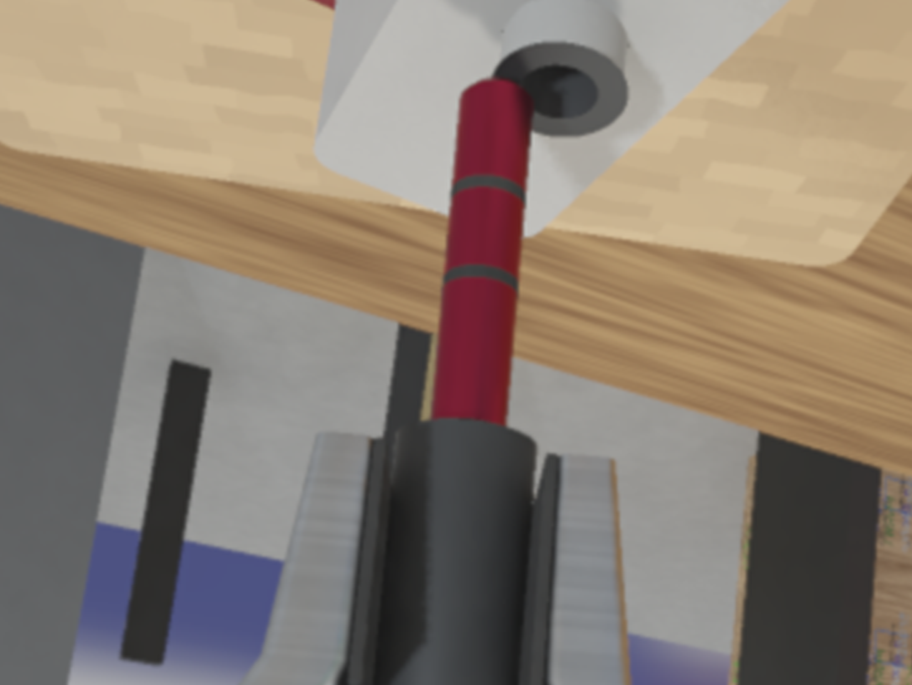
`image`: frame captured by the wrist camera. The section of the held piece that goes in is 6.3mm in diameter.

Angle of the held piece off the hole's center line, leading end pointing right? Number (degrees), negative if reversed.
-2.1
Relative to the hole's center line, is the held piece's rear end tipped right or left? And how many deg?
Right, 2.1°
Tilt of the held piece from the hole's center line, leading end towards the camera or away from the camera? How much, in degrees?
Towards, 3.5°
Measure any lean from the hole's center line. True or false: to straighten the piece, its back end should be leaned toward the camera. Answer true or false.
true
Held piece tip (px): (497, 93)
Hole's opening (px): (559, 92)
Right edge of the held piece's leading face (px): (523, 95)
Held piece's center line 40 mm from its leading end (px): (456, 563)
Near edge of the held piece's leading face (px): (498, 76)
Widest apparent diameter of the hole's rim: 79 px
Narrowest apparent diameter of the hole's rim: 54 px
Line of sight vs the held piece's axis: 56.8°
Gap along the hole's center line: 1 mm
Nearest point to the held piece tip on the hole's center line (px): (557, 102)
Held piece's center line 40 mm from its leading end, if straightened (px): (437, 554)
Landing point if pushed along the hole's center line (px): (498, 83)
